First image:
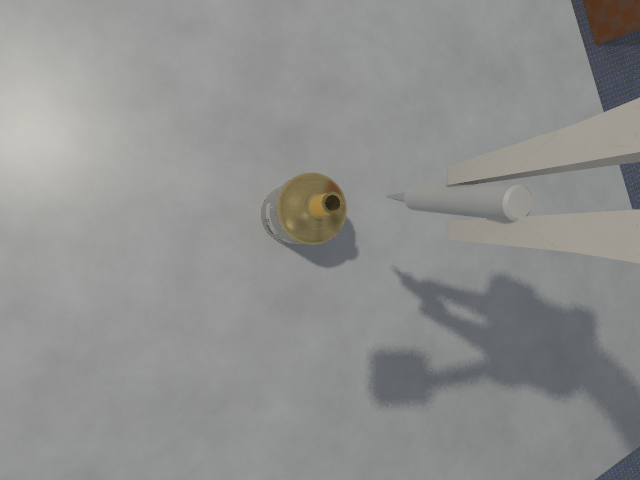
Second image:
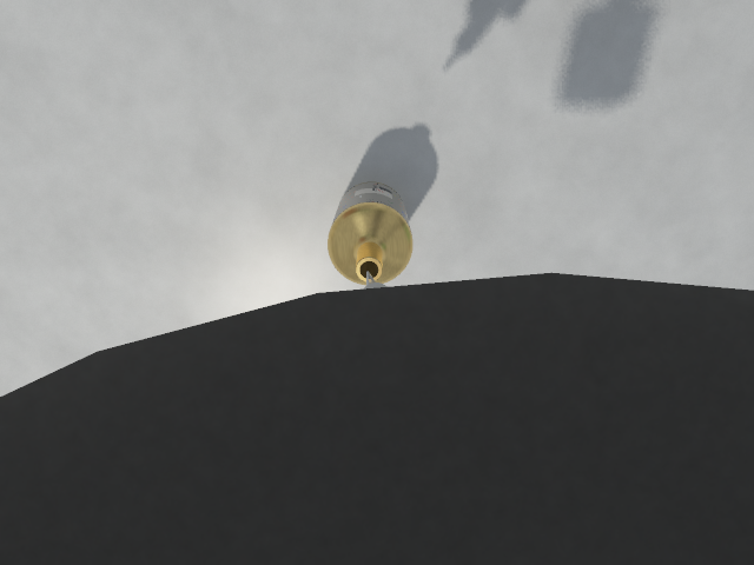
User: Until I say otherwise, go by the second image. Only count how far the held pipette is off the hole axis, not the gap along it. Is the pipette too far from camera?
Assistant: No
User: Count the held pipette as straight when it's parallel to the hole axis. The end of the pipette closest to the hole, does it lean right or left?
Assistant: It leans left.
